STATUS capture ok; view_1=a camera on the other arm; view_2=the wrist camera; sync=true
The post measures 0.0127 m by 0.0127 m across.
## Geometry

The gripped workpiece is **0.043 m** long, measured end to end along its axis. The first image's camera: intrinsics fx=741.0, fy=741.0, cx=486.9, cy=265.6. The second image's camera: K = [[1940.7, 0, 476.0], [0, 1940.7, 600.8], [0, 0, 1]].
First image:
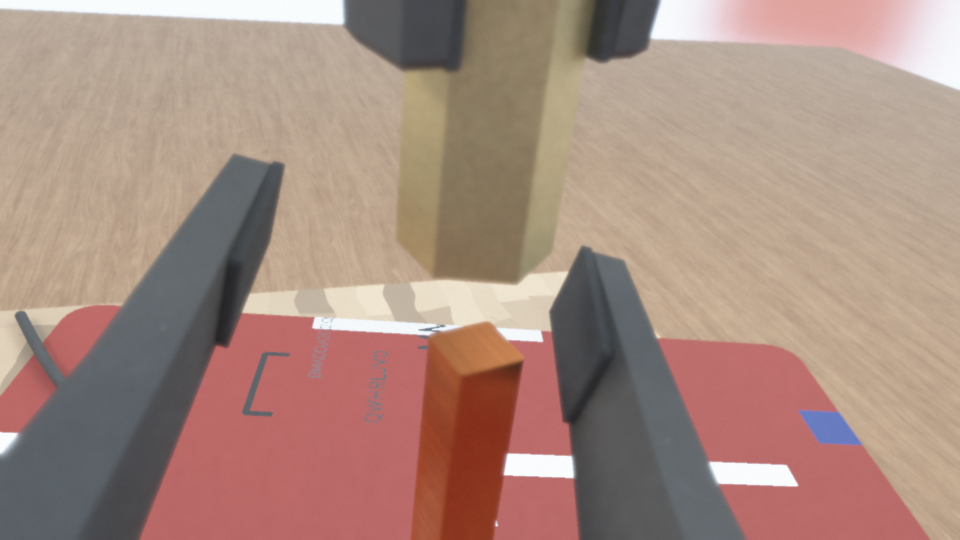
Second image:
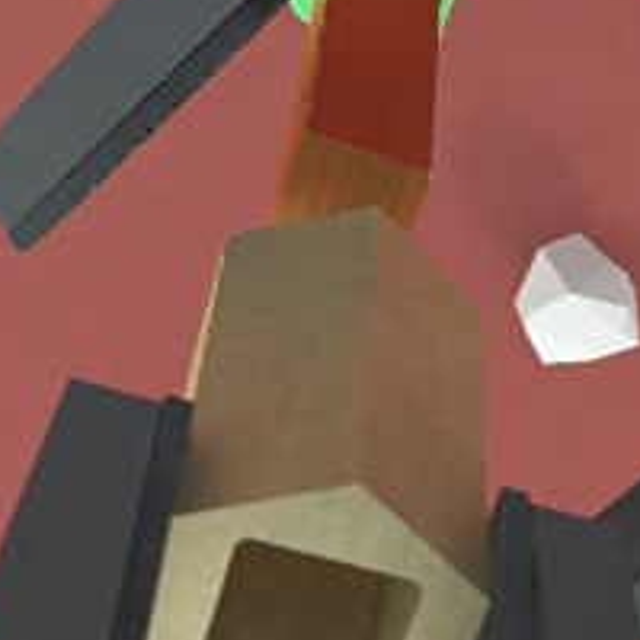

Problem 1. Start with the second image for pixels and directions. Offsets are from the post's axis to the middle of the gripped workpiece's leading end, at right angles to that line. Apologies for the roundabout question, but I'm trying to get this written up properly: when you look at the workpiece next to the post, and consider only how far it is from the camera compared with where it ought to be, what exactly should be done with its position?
Move it closer to the camera

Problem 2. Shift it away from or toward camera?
Toward

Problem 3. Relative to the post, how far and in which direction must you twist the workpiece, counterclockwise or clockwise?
Twist it 1.7° clockwise.

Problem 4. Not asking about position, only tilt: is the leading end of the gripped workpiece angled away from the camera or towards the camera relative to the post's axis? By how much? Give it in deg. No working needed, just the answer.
Away, 0.5 degrees

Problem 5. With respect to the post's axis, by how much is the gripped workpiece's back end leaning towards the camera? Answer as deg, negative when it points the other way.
0.5
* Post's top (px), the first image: x=475, y=346
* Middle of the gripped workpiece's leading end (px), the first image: x=474, y=247
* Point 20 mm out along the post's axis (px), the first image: x=488, y=244
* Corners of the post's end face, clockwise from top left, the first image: x=426, y=334, x=489, y=320, x=526, y=359, x=460, y=376
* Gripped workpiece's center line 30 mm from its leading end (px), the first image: x=494, y=64
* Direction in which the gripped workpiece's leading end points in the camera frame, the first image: [-0.11, 0.86, 0.50]
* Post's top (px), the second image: x=346, y=211
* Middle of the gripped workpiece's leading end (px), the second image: x=335, y=334
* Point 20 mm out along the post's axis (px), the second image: x=332, y=314
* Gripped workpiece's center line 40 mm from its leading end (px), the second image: x=309, y=610
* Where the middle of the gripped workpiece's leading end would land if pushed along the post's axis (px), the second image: x=347, y=240
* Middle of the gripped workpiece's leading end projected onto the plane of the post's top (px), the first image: x=463, y=339
